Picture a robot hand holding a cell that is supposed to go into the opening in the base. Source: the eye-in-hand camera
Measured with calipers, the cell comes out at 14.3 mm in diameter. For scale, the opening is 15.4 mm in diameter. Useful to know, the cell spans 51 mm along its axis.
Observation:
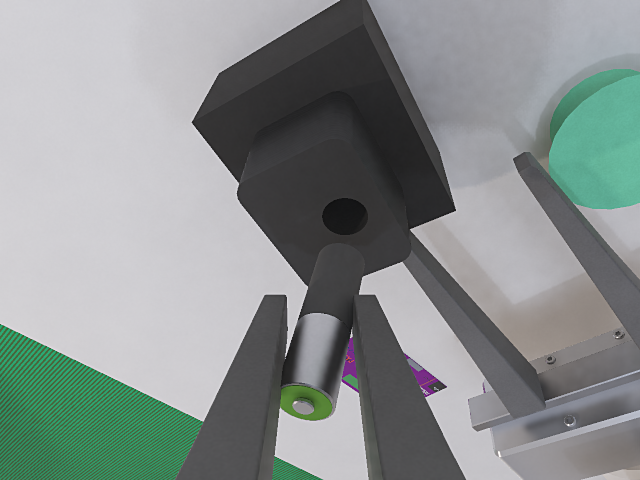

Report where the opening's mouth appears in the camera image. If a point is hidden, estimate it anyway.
(345, 217)
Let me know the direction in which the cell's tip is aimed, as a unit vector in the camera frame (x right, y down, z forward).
[0.20, -0.61, 0.77]
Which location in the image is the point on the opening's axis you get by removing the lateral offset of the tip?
(344, 258)
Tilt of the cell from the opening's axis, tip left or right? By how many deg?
right, 9°
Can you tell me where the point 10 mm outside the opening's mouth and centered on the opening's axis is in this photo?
(344, 235)
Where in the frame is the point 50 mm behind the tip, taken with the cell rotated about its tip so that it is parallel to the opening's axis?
(338, 408)
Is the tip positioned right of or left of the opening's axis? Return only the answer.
left
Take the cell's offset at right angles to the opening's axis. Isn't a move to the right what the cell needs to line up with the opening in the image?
Yes
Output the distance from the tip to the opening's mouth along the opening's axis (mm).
21.2 mm
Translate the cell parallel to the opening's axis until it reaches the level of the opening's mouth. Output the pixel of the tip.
(342, 219)
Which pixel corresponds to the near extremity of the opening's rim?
(345, 198)
